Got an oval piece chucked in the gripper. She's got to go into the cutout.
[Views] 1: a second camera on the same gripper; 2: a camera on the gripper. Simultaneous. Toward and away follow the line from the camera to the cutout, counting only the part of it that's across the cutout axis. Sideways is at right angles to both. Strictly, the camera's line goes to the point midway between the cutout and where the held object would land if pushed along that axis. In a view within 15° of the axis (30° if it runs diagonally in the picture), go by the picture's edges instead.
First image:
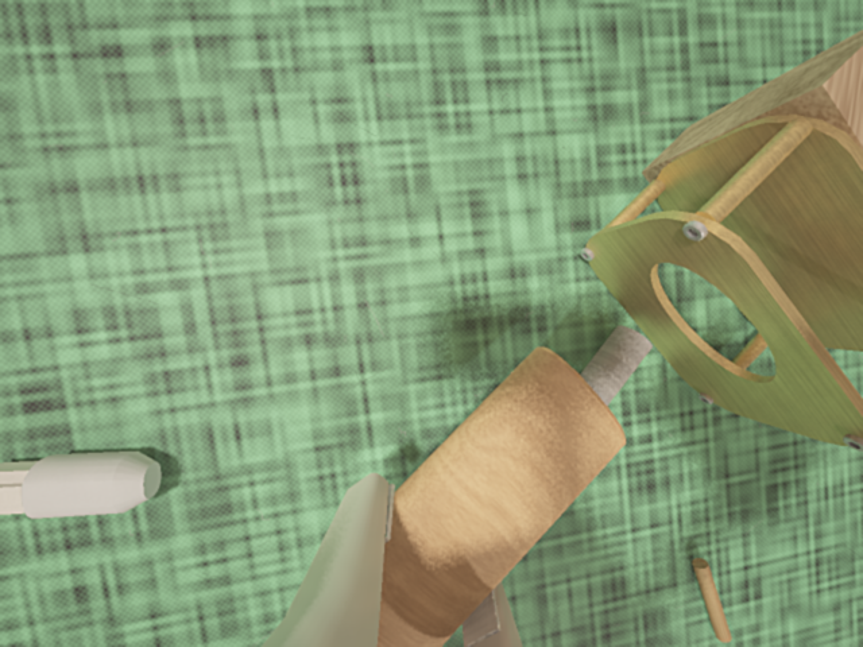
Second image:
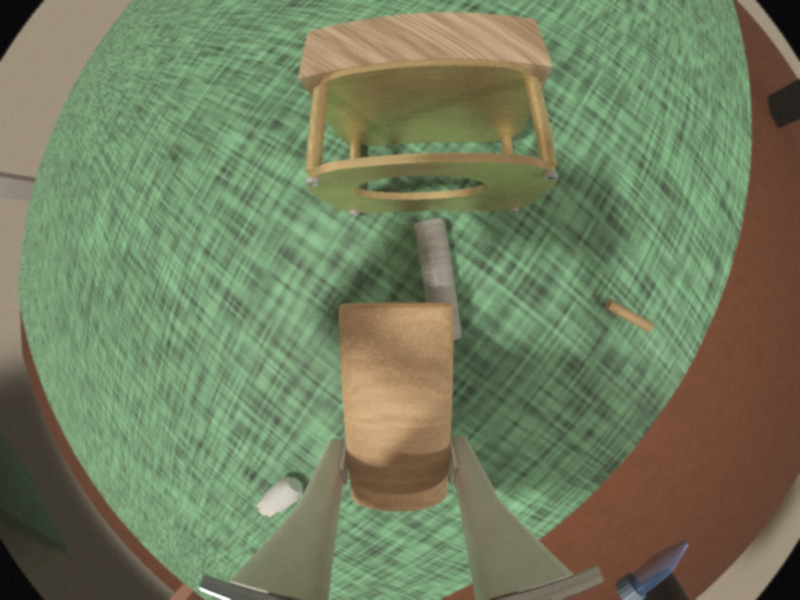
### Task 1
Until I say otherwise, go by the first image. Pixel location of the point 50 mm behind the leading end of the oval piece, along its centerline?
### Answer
(455, 530)
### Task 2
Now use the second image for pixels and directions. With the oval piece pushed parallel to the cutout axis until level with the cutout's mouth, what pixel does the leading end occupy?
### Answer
(394, 193)
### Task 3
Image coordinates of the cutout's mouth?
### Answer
(420, 188)
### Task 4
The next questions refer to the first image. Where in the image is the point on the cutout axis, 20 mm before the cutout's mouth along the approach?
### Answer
(659, 375)
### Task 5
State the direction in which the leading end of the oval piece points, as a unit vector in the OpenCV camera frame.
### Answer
[0.71, -0.69, 0.11]
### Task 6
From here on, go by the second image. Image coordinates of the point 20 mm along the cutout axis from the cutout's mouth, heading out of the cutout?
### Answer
(421, 248)
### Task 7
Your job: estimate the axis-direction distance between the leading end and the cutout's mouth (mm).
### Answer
38.1 mm
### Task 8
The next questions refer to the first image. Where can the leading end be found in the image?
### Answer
(583, 394)
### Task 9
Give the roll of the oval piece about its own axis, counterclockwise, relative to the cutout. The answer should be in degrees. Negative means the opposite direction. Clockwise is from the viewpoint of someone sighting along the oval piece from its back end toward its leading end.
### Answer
-8
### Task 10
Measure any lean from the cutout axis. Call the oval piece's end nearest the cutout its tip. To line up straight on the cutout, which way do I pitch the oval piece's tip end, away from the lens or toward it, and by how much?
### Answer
Toward the lens, 2°
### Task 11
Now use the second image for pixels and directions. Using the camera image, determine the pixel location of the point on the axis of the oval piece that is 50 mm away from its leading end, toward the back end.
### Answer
(398, 437)
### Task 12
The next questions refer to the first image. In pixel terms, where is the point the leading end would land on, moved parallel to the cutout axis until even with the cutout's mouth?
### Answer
(677, 299)
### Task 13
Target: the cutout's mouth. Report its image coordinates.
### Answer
(710, 324)
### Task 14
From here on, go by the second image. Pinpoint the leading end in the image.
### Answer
(396, 303)
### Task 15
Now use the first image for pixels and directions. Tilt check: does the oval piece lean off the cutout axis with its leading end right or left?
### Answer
left
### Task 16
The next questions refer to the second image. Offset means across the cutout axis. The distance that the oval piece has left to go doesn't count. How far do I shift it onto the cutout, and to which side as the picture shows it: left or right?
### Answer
8.6 mm to the right
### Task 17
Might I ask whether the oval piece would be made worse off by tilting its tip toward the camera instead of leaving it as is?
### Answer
No
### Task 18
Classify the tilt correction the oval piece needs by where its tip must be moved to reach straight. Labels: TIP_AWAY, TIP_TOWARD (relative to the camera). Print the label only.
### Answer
TIP_TOWARD
